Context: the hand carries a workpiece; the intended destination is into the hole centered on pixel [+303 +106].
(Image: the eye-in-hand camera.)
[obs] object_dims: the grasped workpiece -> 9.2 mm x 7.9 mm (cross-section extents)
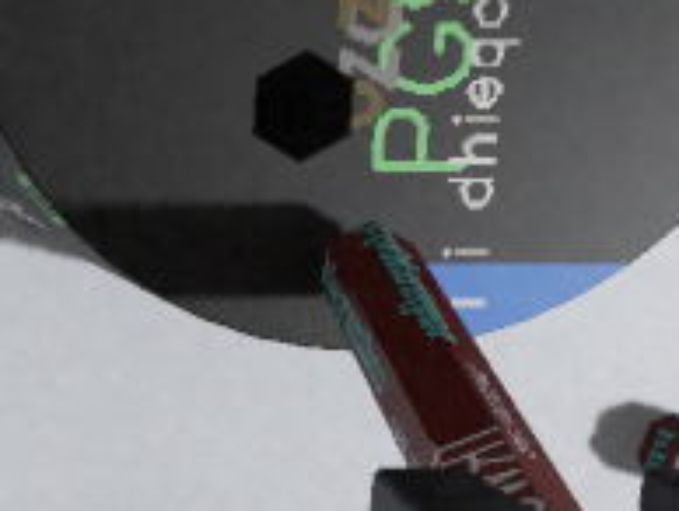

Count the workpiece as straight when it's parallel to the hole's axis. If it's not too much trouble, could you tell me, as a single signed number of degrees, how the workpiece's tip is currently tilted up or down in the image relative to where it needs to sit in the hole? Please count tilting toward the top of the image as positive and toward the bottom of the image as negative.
+15°

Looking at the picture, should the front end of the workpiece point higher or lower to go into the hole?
lower

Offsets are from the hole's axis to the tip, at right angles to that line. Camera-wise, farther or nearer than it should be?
Farther

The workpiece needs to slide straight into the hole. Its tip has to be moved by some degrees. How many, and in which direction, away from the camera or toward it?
7 degrees, toward the camera.

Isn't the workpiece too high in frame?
No
